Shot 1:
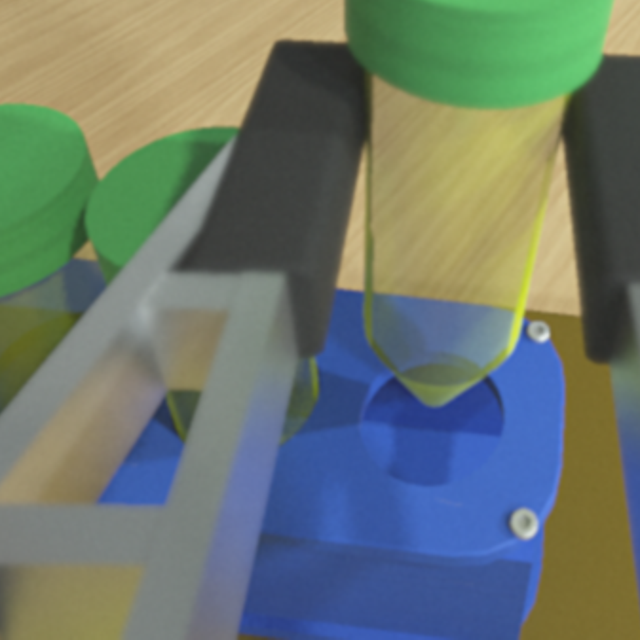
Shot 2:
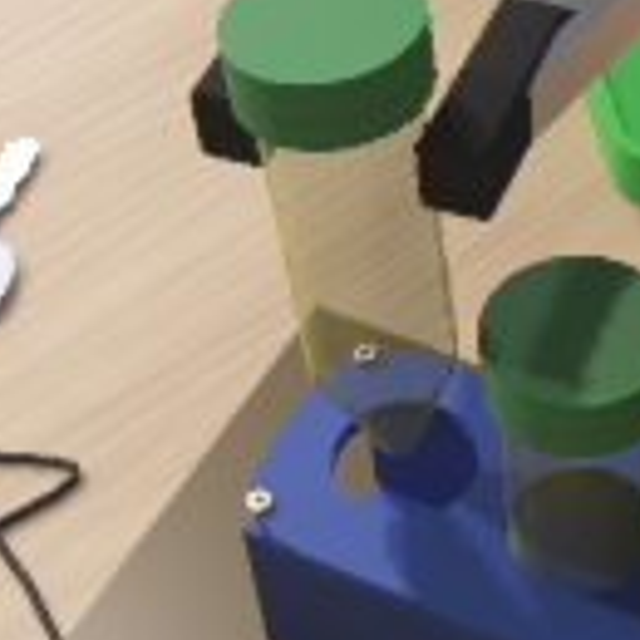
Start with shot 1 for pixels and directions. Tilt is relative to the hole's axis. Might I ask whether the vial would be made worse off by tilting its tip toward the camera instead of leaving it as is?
No
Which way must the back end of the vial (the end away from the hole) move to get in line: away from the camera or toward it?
Away from the camera
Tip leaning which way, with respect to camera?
Away from the camera.
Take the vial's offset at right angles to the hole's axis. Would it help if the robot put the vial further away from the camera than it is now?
No
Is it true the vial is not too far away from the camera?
No
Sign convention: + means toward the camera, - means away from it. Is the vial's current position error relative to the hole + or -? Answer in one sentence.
The error is -.
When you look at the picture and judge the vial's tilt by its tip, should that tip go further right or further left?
The tip should go further right.
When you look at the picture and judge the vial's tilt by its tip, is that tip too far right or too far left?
The tip is too far left.
